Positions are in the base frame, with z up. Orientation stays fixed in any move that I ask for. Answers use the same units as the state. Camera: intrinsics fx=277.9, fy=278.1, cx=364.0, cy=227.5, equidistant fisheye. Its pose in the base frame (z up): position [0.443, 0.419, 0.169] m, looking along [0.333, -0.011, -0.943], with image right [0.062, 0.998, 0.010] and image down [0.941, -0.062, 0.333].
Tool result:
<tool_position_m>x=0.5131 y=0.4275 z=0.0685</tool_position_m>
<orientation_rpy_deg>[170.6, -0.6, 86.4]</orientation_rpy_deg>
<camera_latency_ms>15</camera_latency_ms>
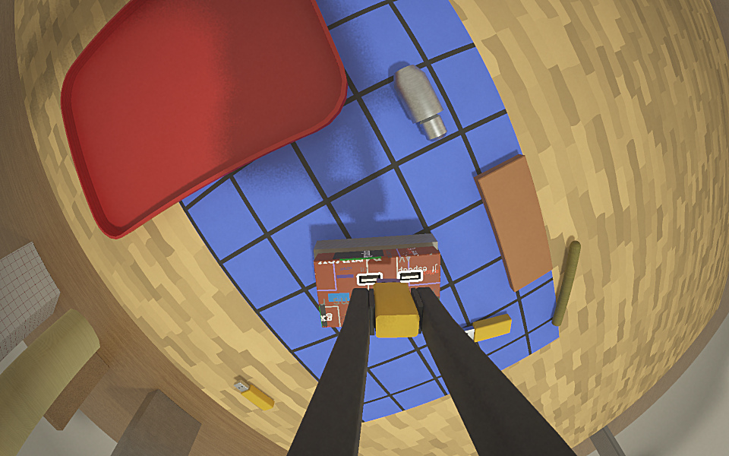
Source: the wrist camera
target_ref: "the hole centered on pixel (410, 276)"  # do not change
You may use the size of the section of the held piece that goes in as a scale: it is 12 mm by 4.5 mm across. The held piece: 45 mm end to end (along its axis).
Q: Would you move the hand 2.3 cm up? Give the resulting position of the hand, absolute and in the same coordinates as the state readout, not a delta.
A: x=0.5131 y=0.4275 z=0.0915

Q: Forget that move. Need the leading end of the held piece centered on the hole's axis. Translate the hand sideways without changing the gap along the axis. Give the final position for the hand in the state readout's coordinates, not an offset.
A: x=0.5157 y=0.4413 z=0.0689
